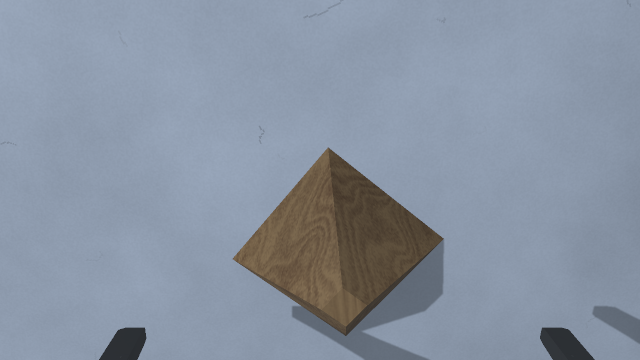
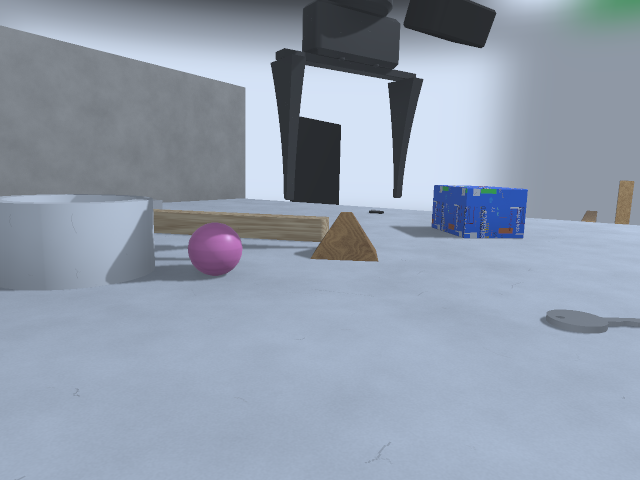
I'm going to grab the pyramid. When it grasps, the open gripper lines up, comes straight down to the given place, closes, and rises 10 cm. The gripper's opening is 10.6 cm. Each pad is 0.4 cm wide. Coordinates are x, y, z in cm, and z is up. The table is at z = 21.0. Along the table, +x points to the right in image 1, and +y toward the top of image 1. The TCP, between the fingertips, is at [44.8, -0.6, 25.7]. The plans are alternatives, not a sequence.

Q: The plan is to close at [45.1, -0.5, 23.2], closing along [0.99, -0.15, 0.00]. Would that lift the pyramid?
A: No

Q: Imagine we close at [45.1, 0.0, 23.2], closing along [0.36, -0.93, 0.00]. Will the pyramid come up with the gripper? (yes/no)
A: no

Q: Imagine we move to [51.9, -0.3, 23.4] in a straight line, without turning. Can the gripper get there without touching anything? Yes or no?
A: No
